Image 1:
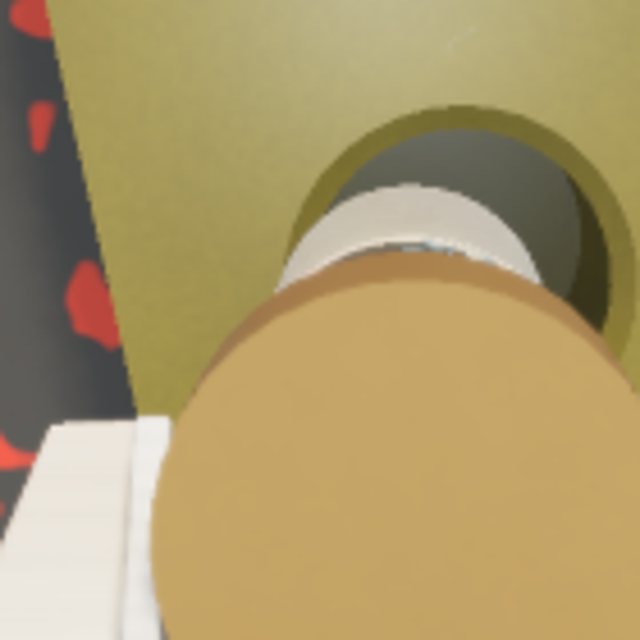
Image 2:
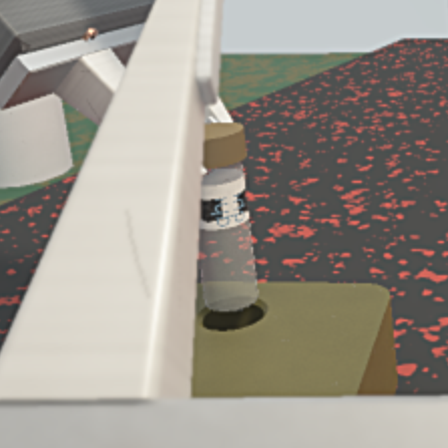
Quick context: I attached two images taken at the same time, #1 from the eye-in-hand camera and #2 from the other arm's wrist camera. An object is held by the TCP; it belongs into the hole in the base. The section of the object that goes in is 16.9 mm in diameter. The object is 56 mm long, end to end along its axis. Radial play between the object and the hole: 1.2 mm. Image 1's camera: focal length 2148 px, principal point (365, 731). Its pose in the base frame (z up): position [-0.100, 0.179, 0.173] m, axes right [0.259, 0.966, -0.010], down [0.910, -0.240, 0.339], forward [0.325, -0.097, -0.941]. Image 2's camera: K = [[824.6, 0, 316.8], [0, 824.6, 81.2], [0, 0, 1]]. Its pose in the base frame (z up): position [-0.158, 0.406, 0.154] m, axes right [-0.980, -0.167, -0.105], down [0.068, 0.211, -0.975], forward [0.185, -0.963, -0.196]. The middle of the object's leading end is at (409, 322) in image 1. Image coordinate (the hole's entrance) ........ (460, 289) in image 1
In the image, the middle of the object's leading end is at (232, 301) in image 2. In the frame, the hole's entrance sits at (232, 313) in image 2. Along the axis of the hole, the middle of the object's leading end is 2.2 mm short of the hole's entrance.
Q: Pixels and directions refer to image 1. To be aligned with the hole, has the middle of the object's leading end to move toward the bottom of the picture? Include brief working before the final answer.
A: Tip at (409, 322), hole at (460, 289)
Gap along the axis ≈ 2.2 mm
Pushed straight in, it lands at (409, 317)
Its miss has a component of 27.6 px toward the bottom of the picture
Scale that way ≈ 15.95 px/mm
Offset = 27.6 / 15.95 = 1.7 mm
Answer: no
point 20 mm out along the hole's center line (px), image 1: (471, 343)
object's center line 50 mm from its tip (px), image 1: (413, 514)
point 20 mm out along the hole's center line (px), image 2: (224, 252)
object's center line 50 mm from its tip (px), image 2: (212, 148)
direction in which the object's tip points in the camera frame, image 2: [0.10, 0.98, 0.19]
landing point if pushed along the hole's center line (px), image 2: (232, 307)
